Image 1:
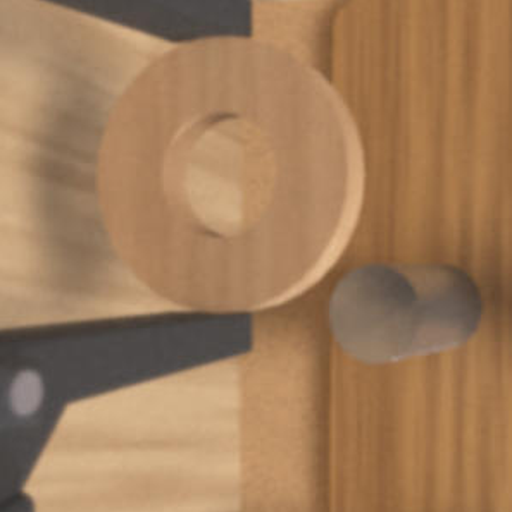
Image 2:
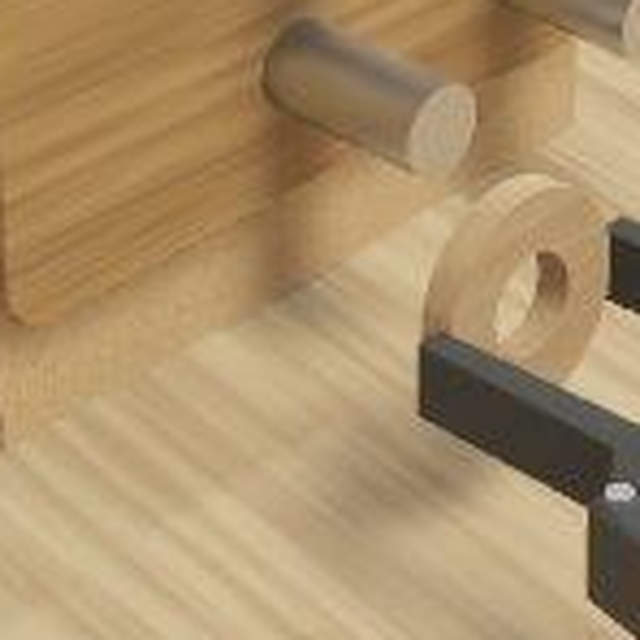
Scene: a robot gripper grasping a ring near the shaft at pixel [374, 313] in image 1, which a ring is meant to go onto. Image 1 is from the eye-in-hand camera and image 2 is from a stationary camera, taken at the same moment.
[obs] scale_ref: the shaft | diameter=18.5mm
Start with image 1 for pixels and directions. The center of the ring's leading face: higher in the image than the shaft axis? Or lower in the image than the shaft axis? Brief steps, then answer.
Leading end at (239, 177), shaft at (374, 313)
Gap along the axis ≈ 34.6 mm
Pushed straight on, it lands at (335, 192)
Its miss has a component of 120.5 px toward the top of the picture
Scale that way ≈ 5.33 px/mm
Offset = 120.5 / 5.33 = 22.6 mm
Answer: Higher

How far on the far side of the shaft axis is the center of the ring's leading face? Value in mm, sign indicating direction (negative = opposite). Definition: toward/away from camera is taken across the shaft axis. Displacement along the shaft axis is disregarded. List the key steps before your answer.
Image 1: leading end at (239, 177), shaft at (374, 313)
Image 2: leading end at (502, 292), shaft at (442, 131)
Let g be the gap along the axis, d the offset away from image 1's camera, and s the offset downward in image 1
s ≈ -22.6 mm
In image 1 it looks 18.8 mm out along the axis: 0.4 g + 0.91 d + 0.13 s = 18.8
In image 2 it looks 20.7 mm out along the axis: 0.82 g + 0.34 d + 0.46 s = 20.7
Solving: g = 34.3 mm, d = 8.8 mm
Answer: 8.8

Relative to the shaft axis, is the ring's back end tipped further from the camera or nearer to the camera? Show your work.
Leading end at (239, 177)
10 mm back along its center line: (208, 172)
If it were straight, that would be at (203, 172)
The difference has a component of 4.3 px nearer to the camera
At about 5.82 px/mm, that's 4.3 / 5.82 = 0.7 mm
Its back end leans asin(0.7 / 10) = 4° that way, so its leading end points further from the camera
Answer: Nearer

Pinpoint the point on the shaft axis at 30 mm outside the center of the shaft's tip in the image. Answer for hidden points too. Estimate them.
(297, 322)

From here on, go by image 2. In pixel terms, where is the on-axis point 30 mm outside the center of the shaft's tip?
(568, 191)

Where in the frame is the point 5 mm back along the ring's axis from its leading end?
(524, 301)

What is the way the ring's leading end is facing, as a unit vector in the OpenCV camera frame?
[-0.78, -0.27, 0.56]

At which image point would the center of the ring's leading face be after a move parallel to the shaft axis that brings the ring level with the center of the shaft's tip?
(355, 218)
